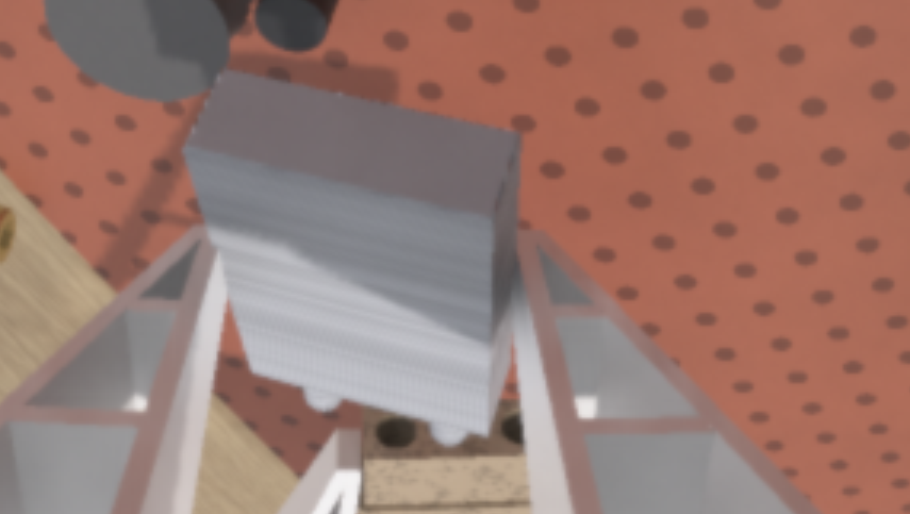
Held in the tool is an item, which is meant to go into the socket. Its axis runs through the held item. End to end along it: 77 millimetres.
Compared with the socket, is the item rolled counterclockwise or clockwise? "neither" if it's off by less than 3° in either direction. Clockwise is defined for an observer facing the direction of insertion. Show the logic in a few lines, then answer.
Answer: Across its tip, its midline runs from [307, 390] to [468, 433]
Matched to the socket, that would run from [302, 416] to [471, 406]
So it's rolled about 20° clockwise
Answer: Clockwise
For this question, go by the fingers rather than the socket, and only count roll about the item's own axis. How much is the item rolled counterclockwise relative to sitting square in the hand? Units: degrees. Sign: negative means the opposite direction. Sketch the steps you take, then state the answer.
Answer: Across its tip, its midline runs from [307, 390] to [468, 433]
Square in the fingers, that would run from [302, 412] to [471, 410]
So it's rolled about 17° clockwise
Answer: -17
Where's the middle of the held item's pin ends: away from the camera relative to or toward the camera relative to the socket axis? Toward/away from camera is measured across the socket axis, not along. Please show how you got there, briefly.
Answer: Tip at [386, 412], socket at [459, 428]
Gap along the axis ≈ 9.8 mm
Pushed straight in, it lands at [386, 440]
Its miss has a component of 16.5 px toward the camera
Scale that way ≈ 4.91 px/mm
Offset = 16.5 / 4.91 = 3.4 mm
Answer: Toward
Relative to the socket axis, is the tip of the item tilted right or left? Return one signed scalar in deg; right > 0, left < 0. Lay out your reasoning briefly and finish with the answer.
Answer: Tip at [386, 412]
50 mm back along its center line: [366, 258]
If it were straight, that would be at [390, 224]
The difference has a component of 21.3 px left
At about 7.3 px/mm, that's 21.3 / 7.3 = 2.9 mm
Its back end leans asin(2.9 / 50) = 3° that way, so its tip points right
Answer: 3
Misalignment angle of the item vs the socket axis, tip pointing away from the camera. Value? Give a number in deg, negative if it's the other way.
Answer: 7
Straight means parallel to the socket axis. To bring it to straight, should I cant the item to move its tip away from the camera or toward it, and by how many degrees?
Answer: Tip toward the camera, 7°
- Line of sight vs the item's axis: 25°
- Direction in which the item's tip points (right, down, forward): [0.08, 0.60, 0.80]
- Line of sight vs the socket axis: 31°
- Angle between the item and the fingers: 62°
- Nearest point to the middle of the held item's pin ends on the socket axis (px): [462, 399]
